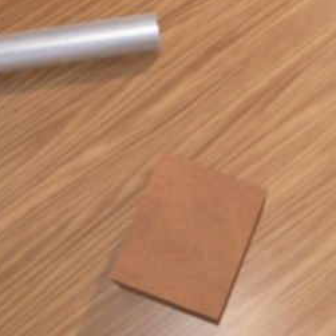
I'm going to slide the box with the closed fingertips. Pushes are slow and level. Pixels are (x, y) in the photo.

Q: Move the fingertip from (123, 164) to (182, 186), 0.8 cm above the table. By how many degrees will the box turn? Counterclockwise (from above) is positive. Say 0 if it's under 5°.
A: -26
